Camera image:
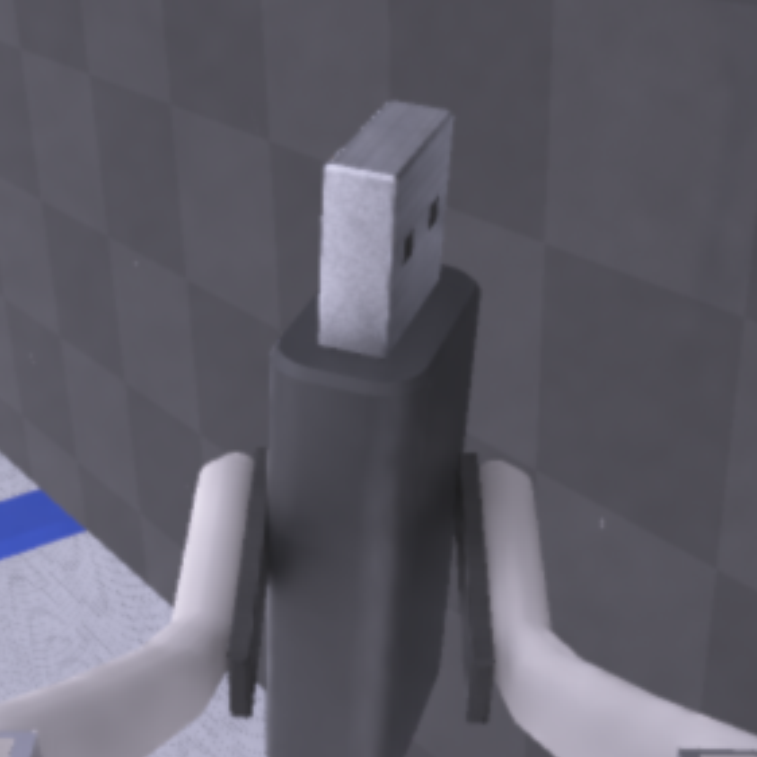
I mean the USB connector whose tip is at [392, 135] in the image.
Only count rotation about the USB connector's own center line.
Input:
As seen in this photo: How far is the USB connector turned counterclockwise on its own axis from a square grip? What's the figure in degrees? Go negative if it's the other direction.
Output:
-17.9
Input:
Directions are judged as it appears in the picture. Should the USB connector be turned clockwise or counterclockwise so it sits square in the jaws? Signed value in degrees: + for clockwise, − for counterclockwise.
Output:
-17.9
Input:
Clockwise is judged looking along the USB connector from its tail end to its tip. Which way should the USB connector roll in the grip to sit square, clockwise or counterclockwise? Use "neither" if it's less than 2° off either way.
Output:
clockwise
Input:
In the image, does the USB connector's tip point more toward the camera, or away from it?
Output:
toward
